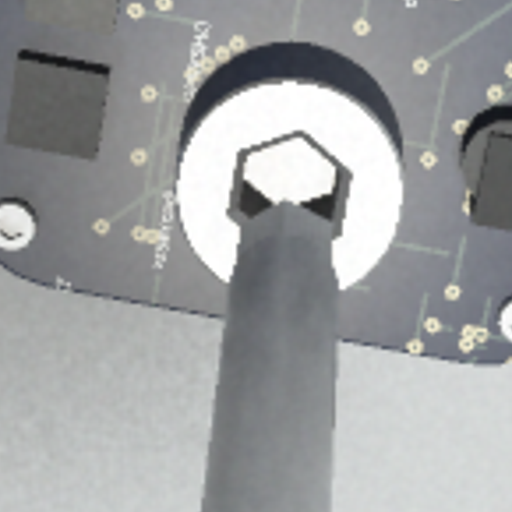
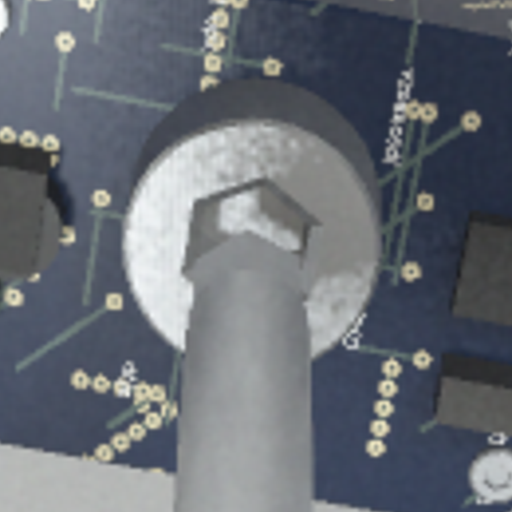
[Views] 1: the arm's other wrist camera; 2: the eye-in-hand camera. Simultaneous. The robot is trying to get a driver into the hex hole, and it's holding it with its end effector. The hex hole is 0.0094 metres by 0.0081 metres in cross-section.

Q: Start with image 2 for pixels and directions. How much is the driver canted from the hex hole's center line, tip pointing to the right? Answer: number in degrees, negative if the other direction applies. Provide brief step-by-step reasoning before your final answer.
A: Tip at (249, 285)
30 mm back along its center line: (245, 431)
If it were straight, that would be at (239, 429)
The difference has a component of 6.4 px to the right
At about 15.15 px/mm, that's 6.4 / 15.15 = 0.4 mm
Its tail end leans asin(0.4 / 30) = 1° that way, so its tip points to the left
Final answer: -1
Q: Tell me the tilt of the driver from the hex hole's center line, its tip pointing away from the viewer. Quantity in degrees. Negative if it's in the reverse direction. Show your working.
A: Tip at (249, 285)
30 mm back along its center line: (245, 431)
If it were straight, that would be at (239, 429)
The difference has a component of 2.1 px away from the viewer
At about 14.6 px/mm, that's 2.1 / 14.6 = 0.1 mm
Its tail end leans asin(0.1 / 30) = 0° that way
Final answer: 0
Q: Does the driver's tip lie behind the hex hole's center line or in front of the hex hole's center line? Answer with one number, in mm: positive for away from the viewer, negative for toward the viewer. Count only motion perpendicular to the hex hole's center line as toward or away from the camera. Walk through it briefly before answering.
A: Image 2: tip at (249, 285), hex hole at (252, 250)
Image 1: tip at (287, 248), hex hole at (289, 194)
Let g be the gap along the axis, d the offset away from image 2's camera, and s the offset to the right in image 2
s ≈ 0.0 mm
In image 2 it looks 2.5 mm out along the axis: 0.3 g + 0.95 d = 2.5
In image 1 it looks 4.3 mm out along the axis: 0.3 g - 0.95 d - 0.04 s = 4.3
Solving: g = 11.3 mm, d = -0.9 mm
Final answer: -0.9
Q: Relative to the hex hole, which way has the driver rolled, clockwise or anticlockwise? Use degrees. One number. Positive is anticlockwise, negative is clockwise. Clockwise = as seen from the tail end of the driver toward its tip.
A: 12
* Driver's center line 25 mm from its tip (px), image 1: (279, 353)
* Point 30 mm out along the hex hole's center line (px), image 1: (285, 314)
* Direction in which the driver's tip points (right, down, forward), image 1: [0.00, -0.51, 0.86]
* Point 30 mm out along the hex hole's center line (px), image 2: (242, 384)
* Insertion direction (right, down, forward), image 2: [-0.01, -0.52, 0.86]
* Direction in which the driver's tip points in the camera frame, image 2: [-0.02, -0.52, 0.85]
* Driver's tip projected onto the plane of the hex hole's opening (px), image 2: (252, 238)
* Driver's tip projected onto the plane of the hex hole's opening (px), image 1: (289, 205)
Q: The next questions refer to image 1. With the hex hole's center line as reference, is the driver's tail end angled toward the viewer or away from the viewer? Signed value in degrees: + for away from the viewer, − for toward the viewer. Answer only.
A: 0
